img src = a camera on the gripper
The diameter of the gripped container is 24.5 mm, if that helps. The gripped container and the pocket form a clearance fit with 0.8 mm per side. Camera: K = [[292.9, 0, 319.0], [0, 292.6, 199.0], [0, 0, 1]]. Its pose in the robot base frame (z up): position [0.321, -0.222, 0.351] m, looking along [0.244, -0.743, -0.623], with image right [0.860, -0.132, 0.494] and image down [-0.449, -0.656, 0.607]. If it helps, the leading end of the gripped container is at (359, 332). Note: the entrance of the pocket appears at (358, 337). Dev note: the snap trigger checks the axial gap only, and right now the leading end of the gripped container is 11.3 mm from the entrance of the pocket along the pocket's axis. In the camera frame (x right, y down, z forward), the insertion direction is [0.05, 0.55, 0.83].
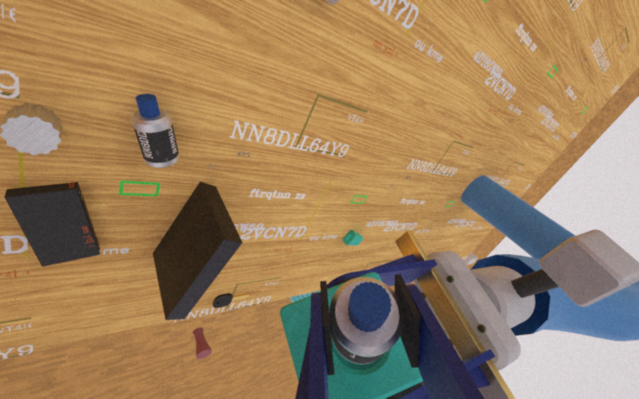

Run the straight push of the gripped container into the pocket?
Yes. It's lined up and straight, so guide it straight in.
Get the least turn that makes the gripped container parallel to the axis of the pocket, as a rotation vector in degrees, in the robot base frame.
[0, 0, 0]
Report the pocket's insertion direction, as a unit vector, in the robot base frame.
[0.00, -0.99, -0.16]
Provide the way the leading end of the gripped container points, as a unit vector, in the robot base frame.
[0.00, -0.99, -0.16]
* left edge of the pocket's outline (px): (330, 337)
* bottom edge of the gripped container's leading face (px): (361, 359)
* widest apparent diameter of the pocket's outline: 62 px
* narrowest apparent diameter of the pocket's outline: 56 px
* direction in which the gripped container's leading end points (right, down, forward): [0.05, 0.55, 0.83]
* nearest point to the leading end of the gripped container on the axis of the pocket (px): (360, 333)
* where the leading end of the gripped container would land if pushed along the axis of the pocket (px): (358, 336)
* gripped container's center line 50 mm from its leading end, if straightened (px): (370, 302)
